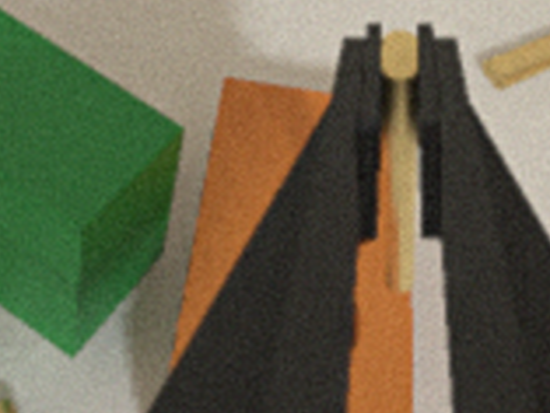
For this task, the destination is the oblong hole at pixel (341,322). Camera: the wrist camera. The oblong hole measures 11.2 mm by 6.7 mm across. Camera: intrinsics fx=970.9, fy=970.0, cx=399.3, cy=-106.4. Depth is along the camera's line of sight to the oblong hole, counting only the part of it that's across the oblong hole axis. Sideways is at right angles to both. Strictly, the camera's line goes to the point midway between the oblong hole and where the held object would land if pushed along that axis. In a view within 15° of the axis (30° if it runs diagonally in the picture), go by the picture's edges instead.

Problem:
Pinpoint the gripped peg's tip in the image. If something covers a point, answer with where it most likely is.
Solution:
(399, 267)

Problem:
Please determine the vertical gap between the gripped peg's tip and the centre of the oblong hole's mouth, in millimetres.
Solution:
14.4 mm

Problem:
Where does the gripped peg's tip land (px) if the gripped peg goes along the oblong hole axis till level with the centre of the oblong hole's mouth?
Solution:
(381, 306)

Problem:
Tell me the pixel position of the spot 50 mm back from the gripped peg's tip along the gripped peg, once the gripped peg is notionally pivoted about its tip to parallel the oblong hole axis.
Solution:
(480, 96)

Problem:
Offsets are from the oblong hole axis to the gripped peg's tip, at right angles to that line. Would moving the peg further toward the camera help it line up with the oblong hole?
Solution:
Yes

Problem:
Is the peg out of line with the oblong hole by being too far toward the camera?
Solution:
No

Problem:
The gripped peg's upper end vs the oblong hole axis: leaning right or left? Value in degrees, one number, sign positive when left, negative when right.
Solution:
13

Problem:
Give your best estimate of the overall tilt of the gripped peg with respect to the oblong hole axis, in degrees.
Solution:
14°
